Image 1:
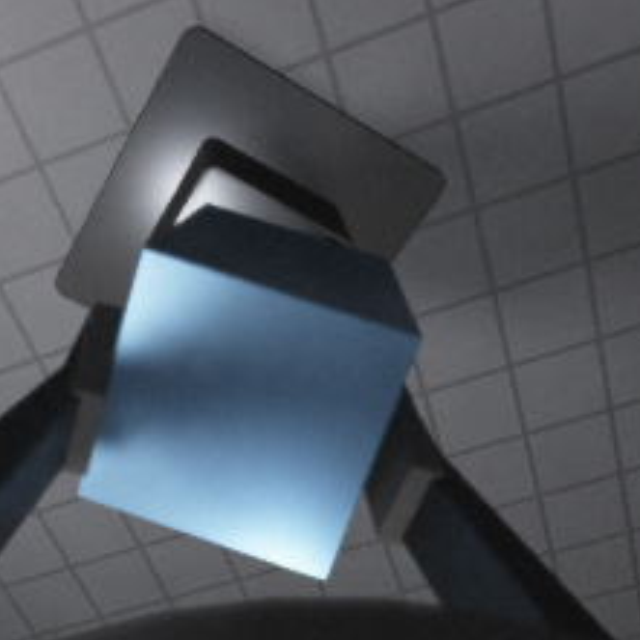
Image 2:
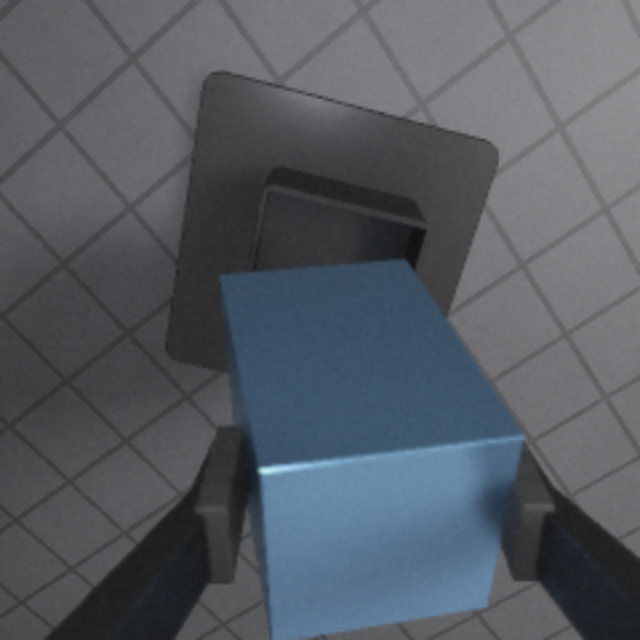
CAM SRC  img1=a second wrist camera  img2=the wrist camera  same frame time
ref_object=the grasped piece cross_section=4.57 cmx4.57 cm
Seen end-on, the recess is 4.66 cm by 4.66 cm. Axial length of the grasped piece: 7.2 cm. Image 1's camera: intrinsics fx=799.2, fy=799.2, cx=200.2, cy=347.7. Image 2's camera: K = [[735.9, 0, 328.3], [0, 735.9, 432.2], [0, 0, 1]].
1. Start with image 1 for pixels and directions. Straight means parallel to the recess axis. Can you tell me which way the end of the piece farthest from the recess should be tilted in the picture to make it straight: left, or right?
Right

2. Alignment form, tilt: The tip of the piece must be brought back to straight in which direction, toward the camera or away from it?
The tip must be brought back 14° toward the camera.

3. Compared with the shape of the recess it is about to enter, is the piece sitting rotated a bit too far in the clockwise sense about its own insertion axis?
No

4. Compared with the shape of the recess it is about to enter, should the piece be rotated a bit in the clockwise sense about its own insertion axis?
Yes

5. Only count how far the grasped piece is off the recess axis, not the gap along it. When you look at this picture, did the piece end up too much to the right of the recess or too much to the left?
right

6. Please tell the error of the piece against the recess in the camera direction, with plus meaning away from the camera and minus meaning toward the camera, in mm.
-3 mm

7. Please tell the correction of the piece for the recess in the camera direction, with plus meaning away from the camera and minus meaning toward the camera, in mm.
+3 mm
